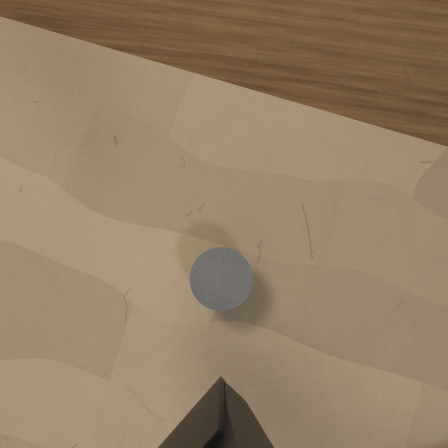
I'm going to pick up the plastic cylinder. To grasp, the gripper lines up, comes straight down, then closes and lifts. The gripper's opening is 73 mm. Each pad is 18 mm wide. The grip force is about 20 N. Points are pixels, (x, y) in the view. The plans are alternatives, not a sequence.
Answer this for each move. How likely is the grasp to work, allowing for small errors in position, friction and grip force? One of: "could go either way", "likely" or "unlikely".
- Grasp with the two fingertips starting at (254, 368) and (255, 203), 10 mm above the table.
could go either way
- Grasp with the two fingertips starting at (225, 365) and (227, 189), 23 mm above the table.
unlikely
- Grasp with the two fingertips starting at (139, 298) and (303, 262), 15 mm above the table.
likely
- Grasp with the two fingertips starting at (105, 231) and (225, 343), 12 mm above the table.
unlikely
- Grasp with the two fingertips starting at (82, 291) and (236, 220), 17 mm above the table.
unlikely
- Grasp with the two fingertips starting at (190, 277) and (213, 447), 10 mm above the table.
unlikely
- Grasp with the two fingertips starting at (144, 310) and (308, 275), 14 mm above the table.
likely
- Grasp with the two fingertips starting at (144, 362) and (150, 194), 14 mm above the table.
unlikely
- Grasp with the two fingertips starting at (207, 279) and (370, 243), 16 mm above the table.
unlikely
